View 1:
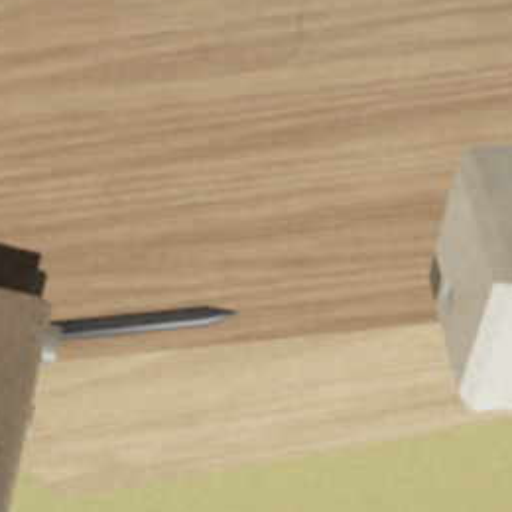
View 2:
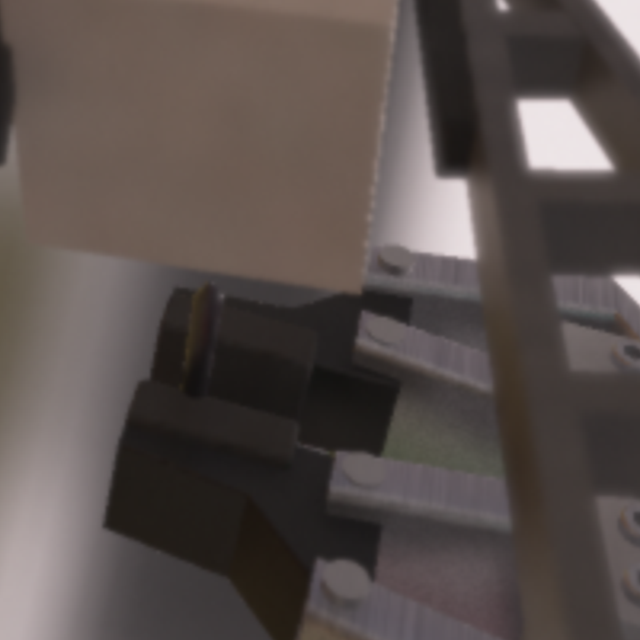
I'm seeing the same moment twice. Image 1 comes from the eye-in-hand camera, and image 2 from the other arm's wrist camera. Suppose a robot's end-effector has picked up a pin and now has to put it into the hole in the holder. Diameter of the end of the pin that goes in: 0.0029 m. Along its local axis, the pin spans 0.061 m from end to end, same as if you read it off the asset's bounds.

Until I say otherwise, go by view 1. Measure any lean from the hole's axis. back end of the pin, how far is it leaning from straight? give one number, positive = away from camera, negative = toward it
+13°

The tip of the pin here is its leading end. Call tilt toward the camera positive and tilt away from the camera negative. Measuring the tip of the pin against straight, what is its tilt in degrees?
+13°

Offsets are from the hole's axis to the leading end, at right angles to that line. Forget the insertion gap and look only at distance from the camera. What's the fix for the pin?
Move it toward the camera.

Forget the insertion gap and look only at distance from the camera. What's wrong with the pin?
Too far from the camera.

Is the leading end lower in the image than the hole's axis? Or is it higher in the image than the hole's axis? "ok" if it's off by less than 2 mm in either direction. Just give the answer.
ok

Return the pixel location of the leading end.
(238, 312)

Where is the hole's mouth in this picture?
(447, 297)

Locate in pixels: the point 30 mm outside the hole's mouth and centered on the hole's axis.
(231, 306)

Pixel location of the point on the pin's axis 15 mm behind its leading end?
(130, 323)

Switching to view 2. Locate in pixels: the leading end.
(211, 282)

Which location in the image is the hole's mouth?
(215, 90)

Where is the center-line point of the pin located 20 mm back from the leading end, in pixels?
(199, 358)

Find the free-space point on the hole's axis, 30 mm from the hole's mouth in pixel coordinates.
(213, 309)

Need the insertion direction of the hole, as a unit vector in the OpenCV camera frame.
[-0.01, -0.75, -0.67]

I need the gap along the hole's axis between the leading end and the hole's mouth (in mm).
29.0

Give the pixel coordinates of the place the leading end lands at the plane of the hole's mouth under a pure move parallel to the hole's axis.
(212, 68)

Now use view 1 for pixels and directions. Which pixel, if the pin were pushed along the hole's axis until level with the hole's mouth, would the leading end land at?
(444, 303)

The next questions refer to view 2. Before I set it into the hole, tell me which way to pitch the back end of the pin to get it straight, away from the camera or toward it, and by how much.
Toward the camera by 13°
